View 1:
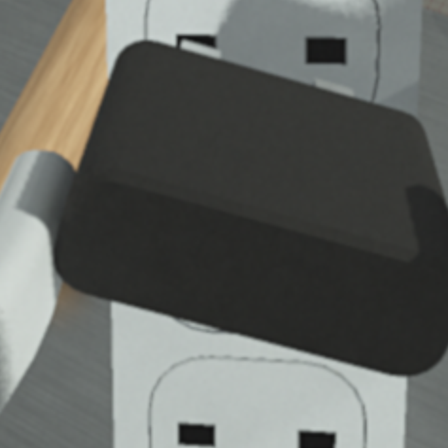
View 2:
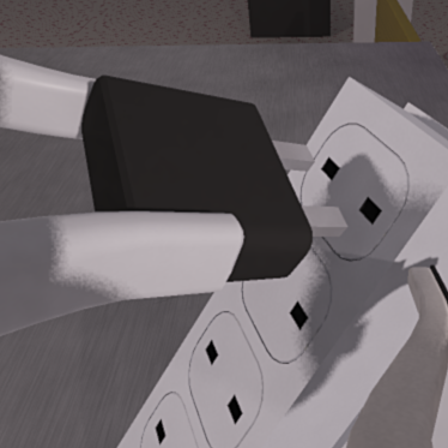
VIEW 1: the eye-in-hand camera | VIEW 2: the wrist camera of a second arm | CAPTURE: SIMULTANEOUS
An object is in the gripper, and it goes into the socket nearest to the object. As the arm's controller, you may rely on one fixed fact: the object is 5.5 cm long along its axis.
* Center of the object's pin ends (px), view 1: [264, 74]
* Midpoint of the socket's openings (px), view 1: [260, 49]
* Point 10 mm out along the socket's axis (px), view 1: [256, 61]
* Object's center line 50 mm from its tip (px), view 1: [261, 254]
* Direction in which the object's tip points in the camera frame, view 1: [0.05, -0.39, 0.92]
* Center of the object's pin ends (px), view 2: [323, 188]
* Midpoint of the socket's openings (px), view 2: [349, 188]
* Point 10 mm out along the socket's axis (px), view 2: [323, 178]
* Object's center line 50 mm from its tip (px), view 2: [130, 175]
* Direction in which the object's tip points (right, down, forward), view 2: [0.75, 0.08, 0.65]
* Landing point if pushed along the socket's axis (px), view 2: [347, 197]
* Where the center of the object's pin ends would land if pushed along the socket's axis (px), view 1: [267, 62]
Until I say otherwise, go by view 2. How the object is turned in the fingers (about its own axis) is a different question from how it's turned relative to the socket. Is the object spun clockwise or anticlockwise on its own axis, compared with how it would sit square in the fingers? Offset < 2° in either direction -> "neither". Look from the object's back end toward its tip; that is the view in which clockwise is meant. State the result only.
Clockwise
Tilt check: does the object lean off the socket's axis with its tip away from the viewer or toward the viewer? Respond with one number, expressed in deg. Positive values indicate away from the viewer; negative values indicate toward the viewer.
-0.7
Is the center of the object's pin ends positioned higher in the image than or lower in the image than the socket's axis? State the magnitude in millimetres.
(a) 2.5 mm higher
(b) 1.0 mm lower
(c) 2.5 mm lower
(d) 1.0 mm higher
c
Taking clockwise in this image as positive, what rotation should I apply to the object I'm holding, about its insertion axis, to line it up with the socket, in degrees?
-16.9°
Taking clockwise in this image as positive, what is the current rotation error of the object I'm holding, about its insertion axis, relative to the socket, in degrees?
+16.9°
